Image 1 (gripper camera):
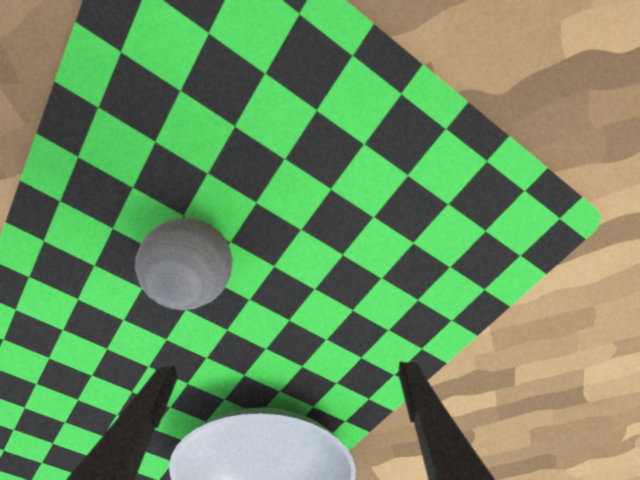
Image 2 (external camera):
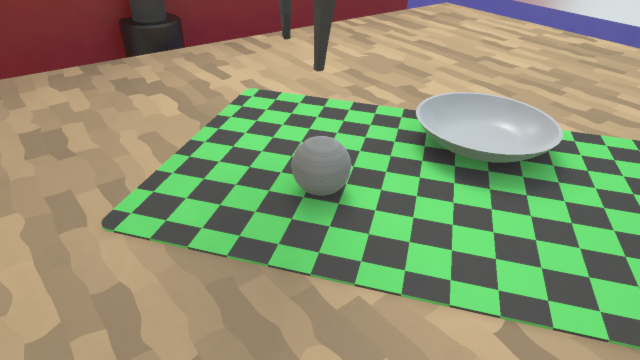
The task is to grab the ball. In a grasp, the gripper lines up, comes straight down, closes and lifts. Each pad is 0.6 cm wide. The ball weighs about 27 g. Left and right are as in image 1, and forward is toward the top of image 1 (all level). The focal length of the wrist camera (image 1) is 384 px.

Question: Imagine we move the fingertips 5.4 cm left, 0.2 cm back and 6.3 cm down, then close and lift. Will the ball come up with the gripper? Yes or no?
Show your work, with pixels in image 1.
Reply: Open fingertips: (106, 274) and (259, 272)
Their height above the table: 2.7 cm
Way in: clear.
The fingers overlap it by 1.7 cm from their tips.
Width at the pads: 4.2 cm
Once gripped, the pads press on it about 10° from head-on.
Weight: about 27 g
Center of mass: (185, 263), 0.3 cm horizontally from the middle of where it's gripped
The pads can hold that.
Answer: Yes

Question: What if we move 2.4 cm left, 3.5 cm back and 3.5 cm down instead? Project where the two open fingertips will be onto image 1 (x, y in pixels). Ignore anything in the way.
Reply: (161, 369) and (323, 366)

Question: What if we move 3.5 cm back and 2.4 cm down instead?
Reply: (208, 387) and (379, 383)
